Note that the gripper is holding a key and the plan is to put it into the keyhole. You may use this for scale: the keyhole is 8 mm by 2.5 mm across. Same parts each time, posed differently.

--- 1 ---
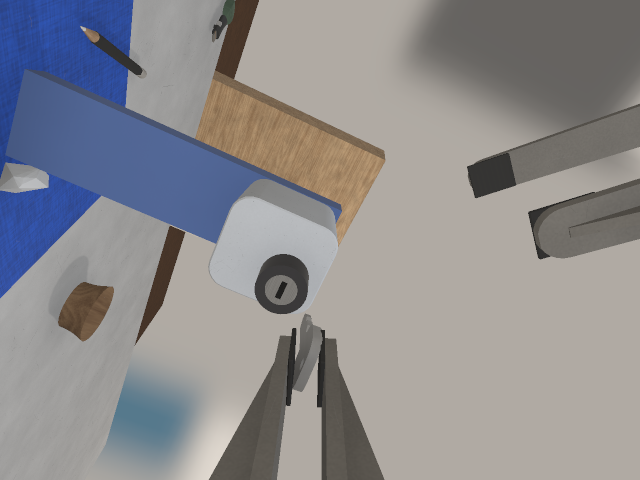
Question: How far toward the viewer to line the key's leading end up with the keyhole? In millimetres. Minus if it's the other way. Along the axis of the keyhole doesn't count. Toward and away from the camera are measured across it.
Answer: 5.0
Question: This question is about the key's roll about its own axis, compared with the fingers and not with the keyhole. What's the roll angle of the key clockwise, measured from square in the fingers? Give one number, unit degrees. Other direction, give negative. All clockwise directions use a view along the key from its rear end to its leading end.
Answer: 19
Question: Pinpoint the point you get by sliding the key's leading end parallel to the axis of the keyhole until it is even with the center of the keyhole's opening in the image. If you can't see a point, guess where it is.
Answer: (307, 305)

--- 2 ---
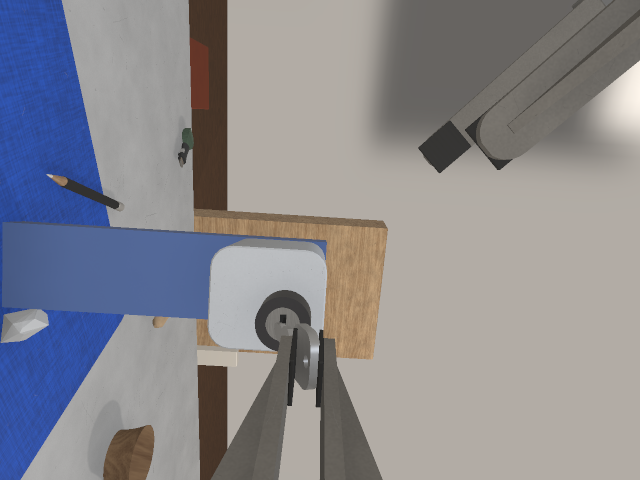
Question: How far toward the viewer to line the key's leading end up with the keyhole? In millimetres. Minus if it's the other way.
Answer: 0.9
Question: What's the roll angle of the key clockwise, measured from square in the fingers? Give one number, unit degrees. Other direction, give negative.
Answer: 0
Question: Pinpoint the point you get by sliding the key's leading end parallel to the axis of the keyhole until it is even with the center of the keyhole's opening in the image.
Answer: (277, 325)

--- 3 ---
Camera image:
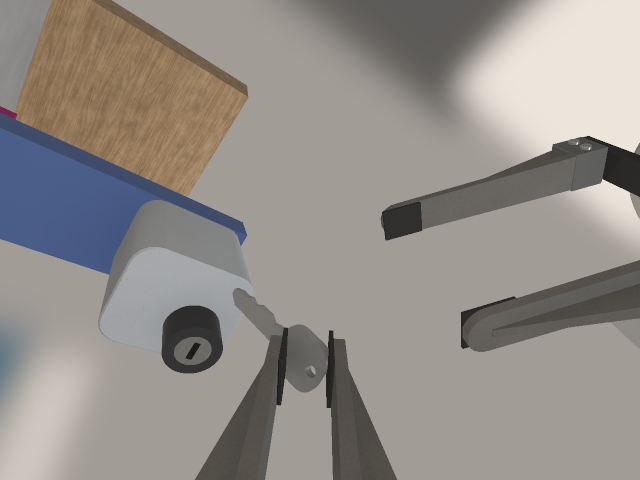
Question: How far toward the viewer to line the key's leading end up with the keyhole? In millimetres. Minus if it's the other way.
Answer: -24.9
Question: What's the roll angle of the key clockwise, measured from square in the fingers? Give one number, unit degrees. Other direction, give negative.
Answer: 34
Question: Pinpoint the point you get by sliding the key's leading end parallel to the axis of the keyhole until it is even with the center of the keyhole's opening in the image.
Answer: (235, 288)

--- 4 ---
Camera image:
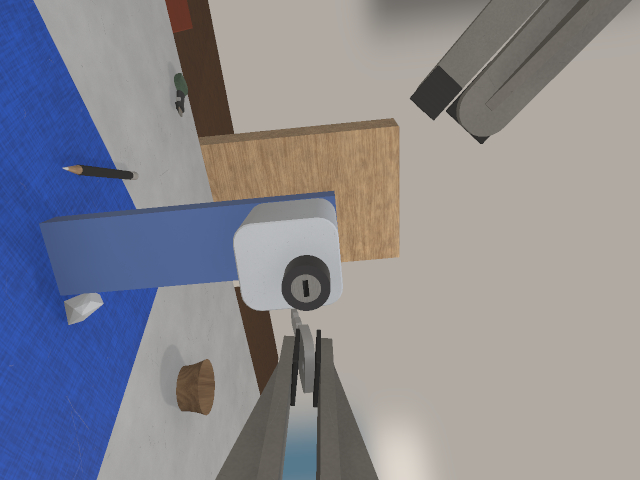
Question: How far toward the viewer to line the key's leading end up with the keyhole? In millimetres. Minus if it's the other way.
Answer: 0.0
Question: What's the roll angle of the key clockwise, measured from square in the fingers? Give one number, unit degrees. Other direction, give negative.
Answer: -4
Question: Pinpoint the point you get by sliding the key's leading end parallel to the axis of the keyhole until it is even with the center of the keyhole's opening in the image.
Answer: (296, 287)
